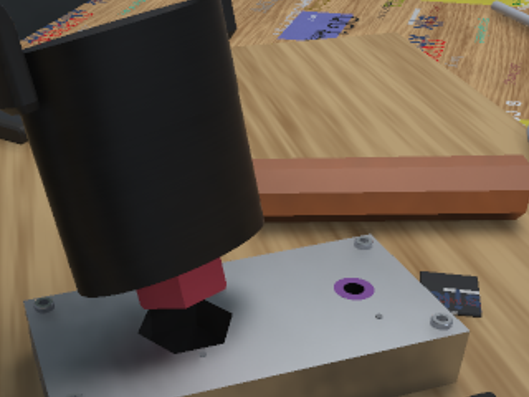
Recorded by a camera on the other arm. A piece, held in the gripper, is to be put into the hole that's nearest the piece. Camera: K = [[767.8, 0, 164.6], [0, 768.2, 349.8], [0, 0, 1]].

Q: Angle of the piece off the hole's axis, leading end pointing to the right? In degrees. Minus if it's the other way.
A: +12.1
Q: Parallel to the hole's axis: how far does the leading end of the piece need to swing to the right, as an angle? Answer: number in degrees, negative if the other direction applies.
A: -12.1
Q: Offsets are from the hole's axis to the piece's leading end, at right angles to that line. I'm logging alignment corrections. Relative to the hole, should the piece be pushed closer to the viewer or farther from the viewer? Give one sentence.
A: It should be pushed closer to the viewer.
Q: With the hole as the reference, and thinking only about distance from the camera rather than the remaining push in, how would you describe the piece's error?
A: Further from the camera than the target
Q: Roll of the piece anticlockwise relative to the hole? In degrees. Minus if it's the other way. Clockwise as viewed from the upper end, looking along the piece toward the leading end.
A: +17.1
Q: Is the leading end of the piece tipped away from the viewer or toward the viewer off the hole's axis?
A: Toward
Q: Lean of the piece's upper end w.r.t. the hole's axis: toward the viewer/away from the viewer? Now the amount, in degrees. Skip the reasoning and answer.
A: 11.9° away
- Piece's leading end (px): [183, 290]
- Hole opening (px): [185, 323]
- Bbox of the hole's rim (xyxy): [139, 296, 231, 352]
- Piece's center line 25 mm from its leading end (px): [161, 204]
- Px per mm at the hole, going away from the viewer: 2.1
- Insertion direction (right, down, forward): [0.04, 0.78, 0.62]
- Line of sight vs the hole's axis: 53.5°
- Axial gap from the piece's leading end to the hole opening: 9 mm
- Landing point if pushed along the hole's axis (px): [184, 317]
